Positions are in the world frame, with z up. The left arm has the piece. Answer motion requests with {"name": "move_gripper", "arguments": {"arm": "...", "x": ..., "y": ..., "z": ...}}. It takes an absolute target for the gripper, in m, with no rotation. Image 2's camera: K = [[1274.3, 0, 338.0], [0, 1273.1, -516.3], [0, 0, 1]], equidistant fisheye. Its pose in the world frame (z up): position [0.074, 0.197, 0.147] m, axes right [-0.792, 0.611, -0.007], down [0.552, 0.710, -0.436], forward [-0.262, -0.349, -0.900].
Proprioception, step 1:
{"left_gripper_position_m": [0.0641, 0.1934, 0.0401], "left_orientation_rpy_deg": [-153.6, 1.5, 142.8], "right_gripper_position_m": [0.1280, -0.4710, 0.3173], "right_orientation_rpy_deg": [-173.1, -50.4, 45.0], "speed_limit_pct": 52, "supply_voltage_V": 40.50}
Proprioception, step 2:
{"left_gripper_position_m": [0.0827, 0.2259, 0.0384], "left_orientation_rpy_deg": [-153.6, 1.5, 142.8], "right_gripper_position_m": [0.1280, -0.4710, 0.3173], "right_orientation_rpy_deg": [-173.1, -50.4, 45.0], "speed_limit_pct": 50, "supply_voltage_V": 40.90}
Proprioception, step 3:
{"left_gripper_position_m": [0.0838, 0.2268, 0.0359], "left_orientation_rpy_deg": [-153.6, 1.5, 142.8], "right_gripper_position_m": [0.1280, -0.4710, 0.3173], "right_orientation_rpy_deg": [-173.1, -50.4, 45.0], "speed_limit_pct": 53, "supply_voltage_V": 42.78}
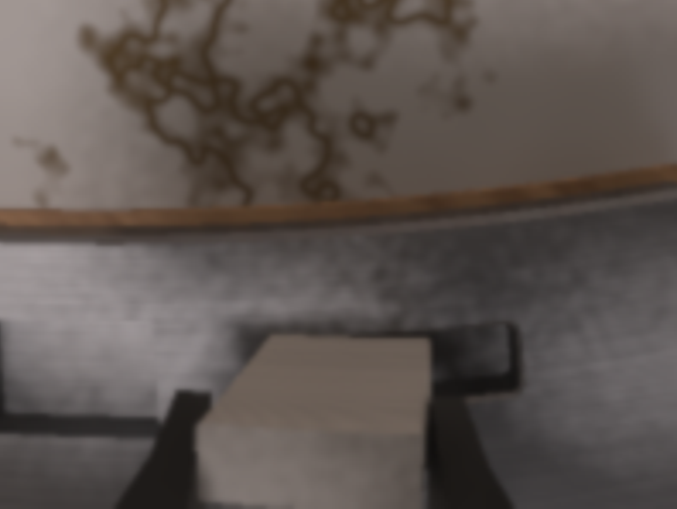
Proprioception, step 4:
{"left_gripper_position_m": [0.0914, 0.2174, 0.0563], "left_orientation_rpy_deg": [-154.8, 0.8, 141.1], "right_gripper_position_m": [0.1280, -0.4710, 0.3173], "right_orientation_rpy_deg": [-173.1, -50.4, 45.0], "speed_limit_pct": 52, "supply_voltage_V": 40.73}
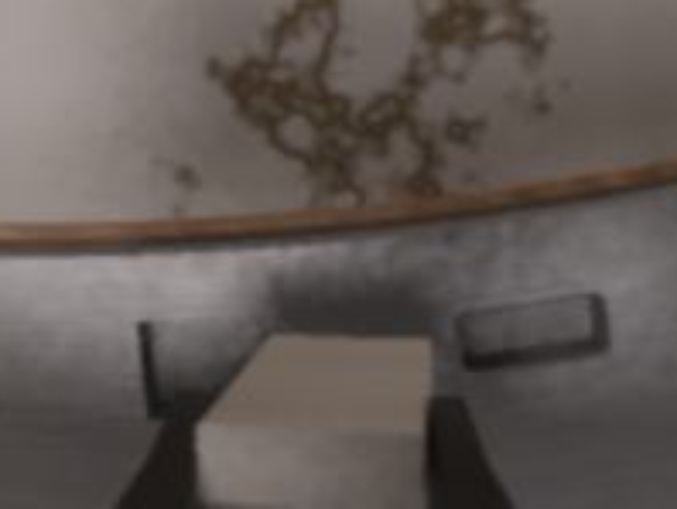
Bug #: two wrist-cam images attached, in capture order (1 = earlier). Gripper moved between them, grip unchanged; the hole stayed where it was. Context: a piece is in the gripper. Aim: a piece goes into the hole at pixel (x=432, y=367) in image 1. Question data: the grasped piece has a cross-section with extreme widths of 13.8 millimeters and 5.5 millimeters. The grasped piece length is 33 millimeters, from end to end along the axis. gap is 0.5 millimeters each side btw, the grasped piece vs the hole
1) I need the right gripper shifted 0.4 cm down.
{"name": "move_gripper", "arguments": {"arm": "right", "x": 0.1280, "y": -0.4710, "z": 0.3133}}
